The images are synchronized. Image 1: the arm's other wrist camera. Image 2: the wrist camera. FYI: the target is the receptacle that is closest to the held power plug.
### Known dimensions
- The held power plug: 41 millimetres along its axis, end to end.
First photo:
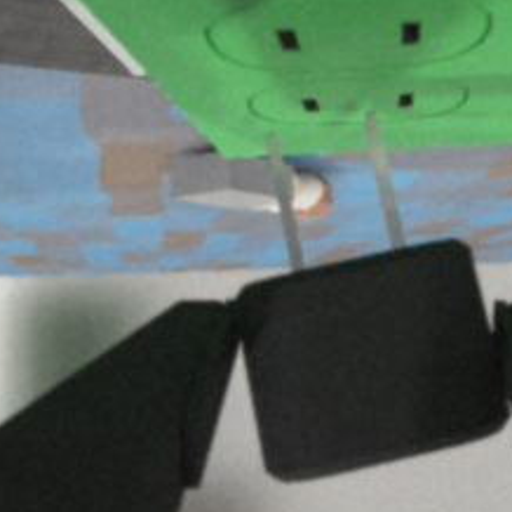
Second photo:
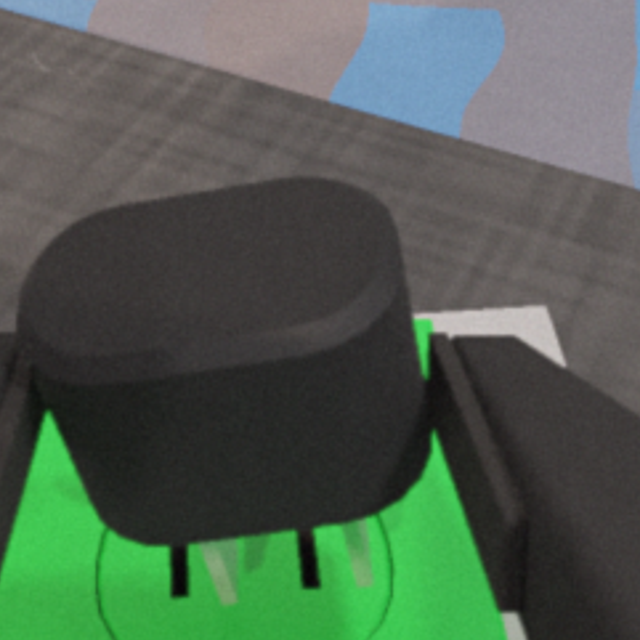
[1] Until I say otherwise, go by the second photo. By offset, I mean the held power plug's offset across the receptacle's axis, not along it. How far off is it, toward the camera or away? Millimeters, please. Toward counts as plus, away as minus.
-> +3.2 mm
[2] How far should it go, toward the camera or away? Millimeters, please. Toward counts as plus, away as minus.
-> -3.2 mm
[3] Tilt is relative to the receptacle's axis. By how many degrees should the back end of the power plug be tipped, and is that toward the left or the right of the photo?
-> 10°, toward the right.
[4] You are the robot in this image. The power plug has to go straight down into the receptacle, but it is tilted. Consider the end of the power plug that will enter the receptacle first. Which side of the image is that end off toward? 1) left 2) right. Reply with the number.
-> 2
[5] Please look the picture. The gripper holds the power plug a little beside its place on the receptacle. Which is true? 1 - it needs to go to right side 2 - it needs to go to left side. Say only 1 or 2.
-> 2
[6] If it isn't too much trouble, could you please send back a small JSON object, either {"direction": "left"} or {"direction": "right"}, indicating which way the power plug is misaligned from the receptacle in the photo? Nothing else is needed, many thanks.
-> {"direction": "right"}
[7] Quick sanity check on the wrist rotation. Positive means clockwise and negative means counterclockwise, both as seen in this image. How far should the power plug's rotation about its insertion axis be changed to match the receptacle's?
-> -3°
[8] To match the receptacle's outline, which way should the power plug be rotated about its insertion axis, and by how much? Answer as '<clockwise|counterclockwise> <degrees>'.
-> counterclockwise 3
